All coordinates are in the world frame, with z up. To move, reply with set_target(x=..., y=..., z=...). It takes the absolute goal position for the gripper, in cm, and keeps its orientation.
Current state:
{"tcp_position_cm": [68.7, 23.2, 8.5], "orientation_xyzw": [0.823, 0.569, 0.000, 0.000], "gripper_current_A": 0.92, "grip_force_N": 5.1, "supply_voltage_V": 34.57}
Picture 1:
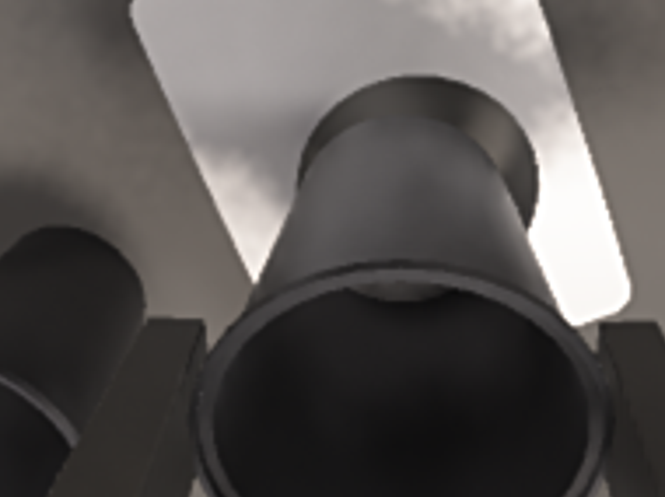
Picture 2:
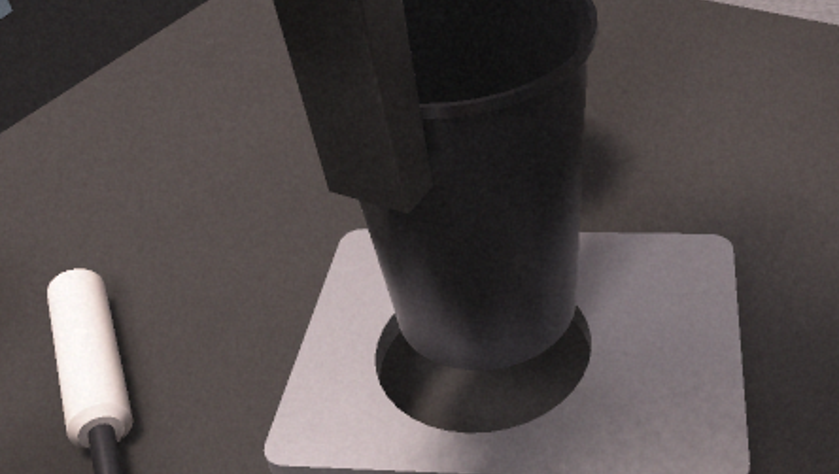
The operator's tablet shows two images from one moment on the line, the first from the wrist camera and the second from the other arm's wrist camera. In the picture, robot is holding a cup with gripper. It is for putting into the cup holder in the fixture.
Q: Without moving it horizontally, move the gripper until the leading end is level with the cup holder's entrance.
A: set_target(x=68.7, y=23.2, z=7.5)

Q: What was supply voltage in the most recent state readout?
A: 34.57 V

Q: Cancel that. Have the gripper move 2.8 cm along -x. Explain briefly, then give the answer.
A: Now at [68.7, 23.2, 8.5]
Move by [-2.8, 0.0, 0.0]
x: 68.7 - 2.8 = 65.9
y: 23.2 + 0.0 = 23.2
z: 8.5 + 0.0 = 8.5
=> set_target(x=65.9, y=23.2, z=8.5)
